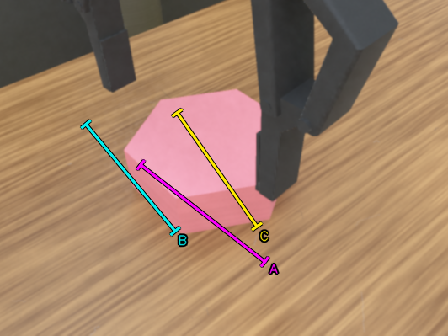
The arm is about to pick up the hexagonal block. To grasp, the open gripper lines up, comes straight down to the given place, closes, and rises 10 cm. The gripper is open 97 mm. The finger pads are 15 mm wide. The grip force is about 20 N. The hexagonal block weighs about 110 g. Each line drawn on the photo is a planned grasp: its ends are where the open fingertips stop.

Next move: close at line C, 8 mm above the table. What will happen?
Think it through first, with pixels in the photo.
Open fingertips: (177, 112) and (256, 226)
Way in: clear.
The fingers overlap it by 17 mm from their tips.
Width at the pads: 81 mm
Once gripped, the pads press on it about 15° from head-on.
Weight: about 110 g
Center of mass: (211, 155), 1 mm horizontally from the middle of where it's gripped
The pads can hold that.
Answer: It's held firmly, and lifts cleanly.
